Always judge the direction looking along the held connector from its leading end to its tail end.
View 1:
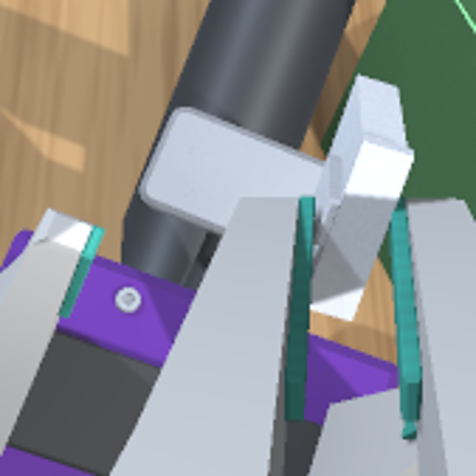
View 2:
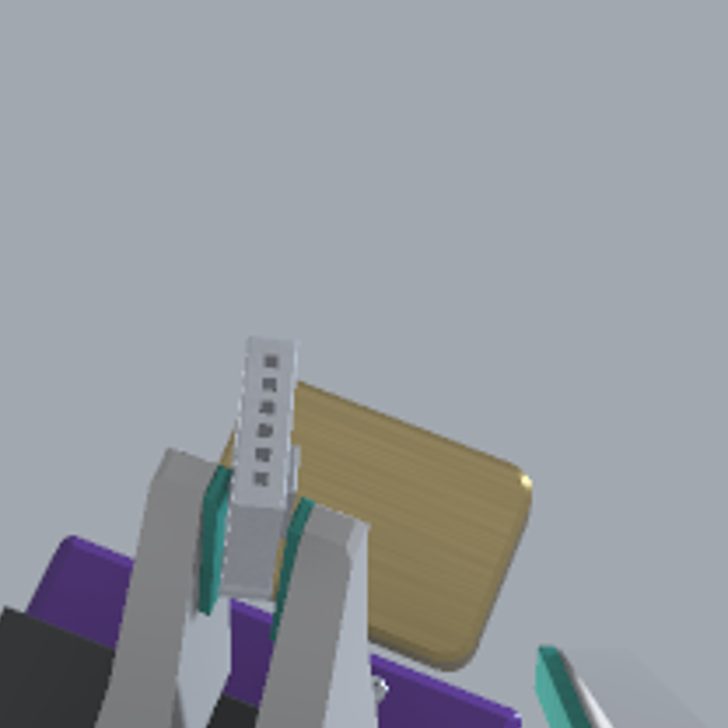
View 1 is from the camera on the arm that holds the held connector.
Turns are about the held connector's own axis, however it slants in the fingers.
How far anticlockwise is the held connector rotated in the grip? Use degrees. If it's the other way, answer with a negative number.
17.6
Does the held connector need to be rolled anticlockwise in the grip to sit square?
no
